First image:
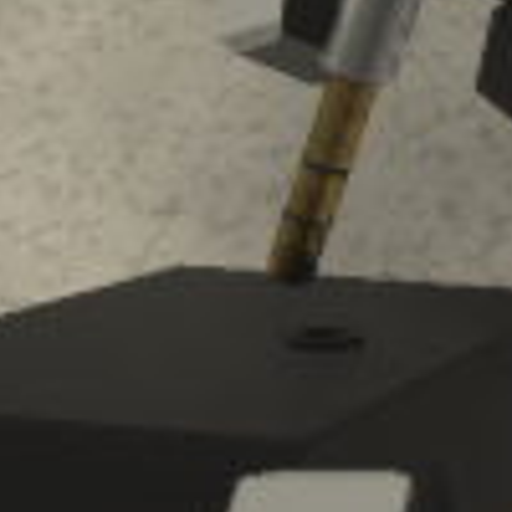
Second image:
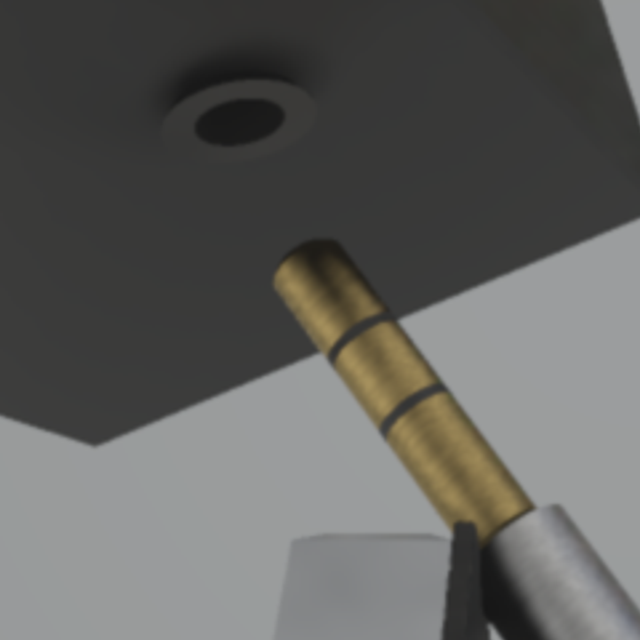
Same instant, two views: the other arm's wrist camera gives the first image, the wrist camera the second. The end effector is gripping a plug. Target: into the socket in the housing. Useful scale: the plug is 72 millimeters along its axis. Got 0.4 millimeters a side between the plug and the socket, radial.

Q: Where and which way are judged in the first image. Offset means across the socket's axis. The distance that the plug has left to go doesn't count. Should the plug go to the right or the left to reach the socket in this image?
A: The right

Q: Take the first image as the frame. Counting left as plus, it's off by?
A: 4.9 mm

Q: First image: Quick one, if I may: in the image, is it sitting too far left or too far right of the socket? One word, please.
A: left

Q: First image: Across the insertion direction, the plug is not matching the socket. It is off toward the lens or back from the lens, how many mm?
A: Toward the lens, 7.3 mm.

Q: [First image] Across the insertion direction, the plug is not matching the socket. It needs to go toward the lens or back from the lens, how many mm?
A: Back from the lens, 7.3 mm.

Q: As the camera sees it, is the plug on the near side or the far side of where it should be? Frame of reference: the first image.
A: the near side

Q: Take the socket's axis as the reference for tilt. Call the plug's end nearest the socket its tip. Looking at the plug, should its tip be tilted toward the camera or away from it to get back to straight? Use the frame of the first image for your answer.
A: toward

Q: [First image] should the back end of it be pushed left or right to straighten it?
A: left
